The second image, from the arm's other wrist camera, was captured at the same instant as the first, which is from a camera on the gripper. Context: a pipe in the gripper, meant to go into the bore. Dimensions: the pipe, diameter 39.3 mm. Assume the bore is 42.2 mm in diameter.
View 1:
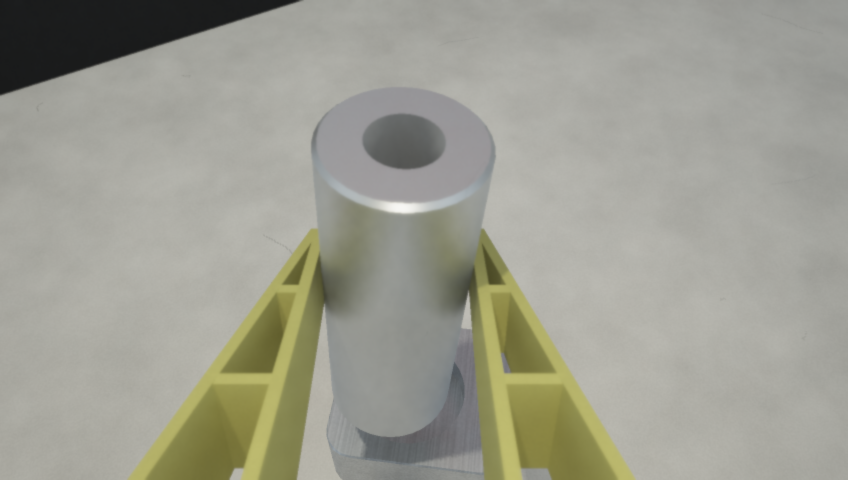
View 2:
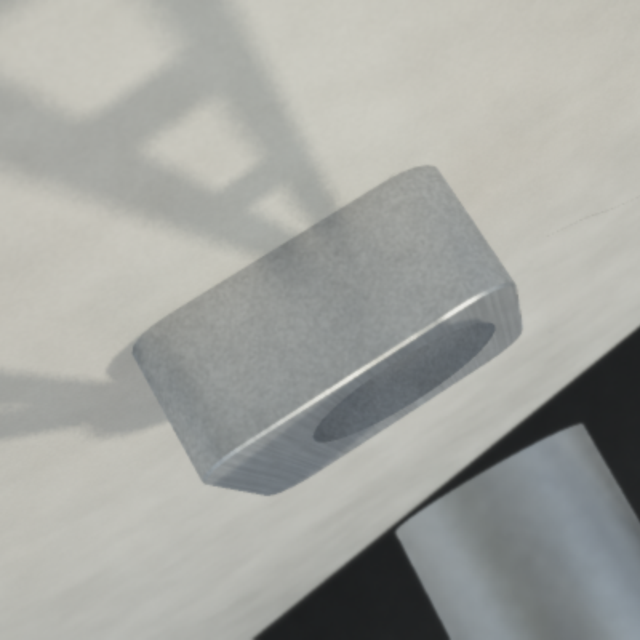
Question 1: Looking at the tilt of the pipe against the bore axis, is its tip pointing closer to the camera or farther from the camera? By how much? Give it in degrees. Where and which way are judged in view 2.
Closer, 1°
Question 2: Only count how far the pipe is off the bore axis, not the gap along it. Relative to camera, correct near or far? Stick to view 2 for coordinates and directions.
Far
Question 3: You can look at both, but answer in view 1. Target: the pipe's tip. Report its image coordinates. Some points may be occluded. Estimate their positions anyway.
[390, 380]
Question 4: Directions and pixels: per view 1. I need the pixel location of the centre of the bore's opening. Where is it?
[408, 389]
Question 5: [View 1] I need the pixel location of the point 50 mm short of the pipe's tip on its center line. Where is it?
[395, 294]
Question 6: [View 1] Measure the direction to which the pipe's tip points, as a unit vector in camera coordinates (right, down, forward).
[-0.06, 0.65, 0.76]
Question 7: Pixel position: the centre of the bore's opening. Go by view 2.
[406, 383]
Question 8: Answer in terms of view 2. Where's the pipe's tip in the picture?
[491, 478]
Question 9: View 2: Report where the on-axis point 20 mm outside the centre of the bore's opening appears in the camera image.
[459, 468]
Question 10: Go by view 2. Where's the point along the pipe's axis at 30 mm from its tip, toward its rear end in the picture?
[573, 629]
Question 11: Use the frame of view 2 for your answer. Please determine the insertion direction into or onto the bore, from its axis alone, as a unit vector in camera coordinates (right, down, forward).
[-0.54, -0.80, 0.25]
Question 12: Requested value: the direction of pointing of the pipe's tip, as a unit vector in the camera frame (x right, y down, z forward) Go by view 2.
[-0.49, -0.83, 0.25]
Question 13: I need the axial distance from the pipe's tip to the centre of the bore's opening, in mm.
25.9 mm
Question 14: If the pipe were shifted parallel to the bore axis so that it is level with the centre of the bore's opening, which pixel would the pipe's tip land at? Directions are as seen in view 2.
[417, 362]
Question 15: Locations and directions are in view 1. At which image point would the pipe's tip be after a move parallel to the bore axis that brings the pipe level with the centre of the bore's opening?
[393, 414]
